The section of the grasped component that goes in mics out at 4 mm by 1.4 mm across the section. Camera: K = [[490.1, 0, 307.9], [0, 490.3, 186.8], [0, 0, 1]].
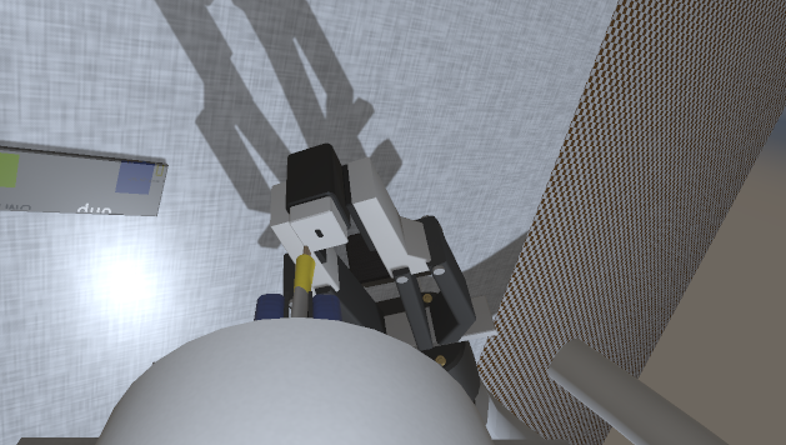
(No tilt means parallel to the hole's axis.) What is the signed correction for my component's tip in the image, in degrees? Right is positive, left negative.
-5°
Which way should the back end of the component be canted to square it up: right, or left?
It should be canted right.
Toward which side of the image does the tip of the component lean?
Right
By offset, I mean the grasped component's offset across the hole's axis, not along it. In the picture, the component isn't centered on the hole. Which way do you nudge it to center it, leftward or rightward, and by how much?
Rightward, 3.9 mm
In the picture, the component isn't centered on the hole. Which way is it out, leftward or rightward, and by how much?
Leftward, 3.9 mm
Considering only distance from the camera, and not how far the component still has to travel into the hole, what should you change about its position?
Move it farther from the camera
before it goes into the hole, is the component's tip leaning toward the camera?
no
